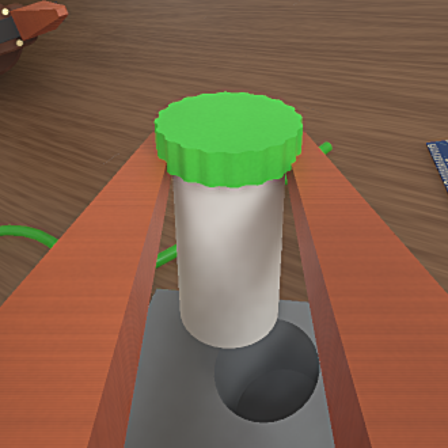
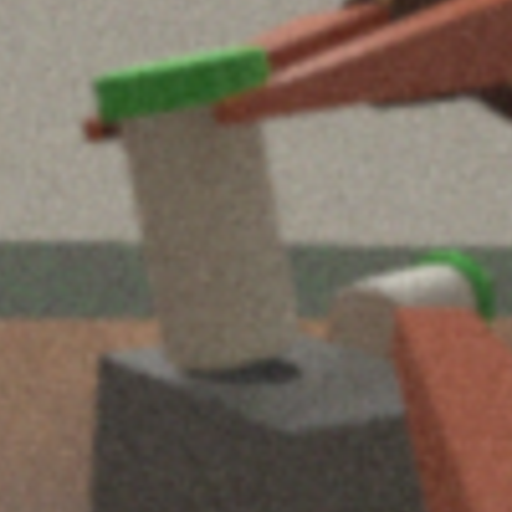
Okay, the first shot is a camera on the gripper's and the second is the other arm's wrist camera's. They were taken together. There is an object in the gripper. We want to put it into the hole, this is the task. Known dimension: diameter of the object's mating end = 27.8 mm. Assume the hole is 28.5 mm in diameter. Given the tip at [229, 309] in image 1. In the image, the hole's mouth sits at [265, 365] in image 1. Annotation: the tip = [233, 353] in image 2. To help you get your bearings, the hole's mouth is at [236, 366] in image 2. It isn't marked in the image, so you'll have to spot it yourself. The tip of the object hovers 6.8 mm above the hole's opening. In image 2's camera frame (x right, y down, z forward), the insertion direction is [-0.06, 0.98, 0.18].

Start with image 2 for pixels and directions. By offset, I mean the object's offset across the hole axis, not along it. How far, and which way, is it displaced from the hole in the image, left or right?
0.8 mm left

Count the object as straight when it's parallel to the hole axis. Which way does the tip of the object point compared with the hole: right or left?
Right

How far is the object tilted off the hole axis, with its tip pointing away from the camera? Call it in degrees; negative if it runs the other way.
0

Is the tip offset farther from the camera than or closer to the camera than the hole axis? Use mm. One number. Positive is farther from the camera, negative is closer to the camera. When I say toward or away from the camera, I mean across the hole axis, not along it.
-16.1

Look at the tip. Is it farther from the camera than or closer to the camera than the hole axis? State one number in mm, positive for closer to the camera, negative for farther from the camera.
16.1
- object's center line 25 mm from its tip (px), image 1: [228, 238]
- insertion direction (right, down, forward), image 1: [0.22, 0.83, 0.52]
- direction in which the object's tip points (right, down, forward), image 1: [0.00, 0.91, 0.41]
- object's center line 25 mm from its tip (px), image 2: [211, 233]
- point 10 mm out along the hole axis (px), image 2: [240, 321]
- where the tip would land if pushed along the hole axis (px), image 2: [231, 385]
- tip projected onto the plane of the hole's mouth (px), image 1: [234, 324]
